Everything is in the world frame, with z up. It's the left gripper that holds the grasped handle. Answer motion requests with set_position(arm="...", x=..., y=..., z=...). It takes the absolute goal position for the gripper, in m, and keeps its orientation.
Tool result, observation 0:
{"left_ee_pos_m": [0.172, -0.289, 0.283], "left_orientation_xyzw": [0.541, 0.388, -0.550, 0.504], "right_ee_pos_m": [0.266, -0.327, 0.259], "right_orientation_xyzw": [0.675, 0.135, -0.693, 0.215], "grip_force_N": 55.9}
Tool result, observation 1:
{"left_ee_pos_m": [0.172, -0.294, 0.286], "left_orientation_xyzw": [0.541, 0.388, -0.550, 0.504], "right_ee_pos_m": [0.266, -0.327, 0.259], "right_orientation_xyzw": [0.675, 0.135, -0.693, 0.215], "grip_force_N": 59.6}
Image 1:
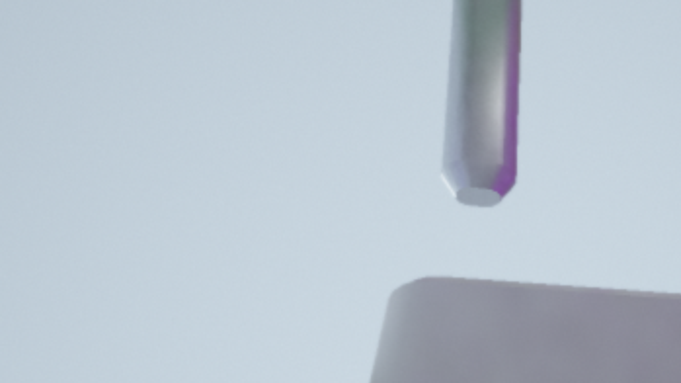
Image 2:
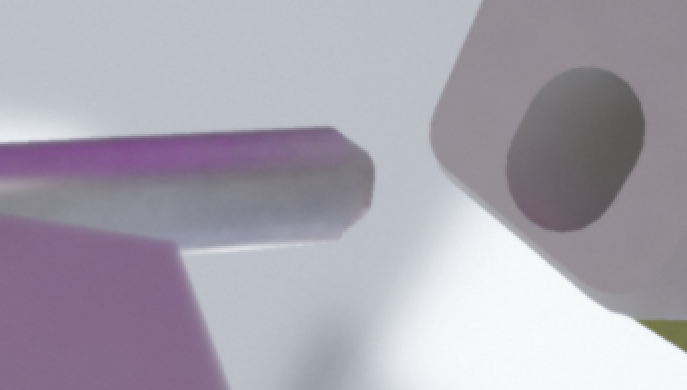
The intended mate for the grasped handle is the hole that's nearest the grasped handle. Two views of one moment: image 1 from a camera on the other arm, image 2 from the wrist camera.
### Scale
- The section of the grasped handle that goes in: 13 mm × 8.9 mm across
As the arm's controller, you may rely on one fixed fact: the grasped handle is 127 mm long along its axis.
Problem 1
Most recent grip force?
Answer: 59.6 N

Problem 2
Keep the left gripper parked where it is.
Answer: set_position(arm="left", x=0.172, y=-0.294, z=0.286)

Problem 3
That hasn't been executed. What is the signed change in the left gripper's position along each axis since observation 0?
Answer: [0.000, -0.005, 0.003]
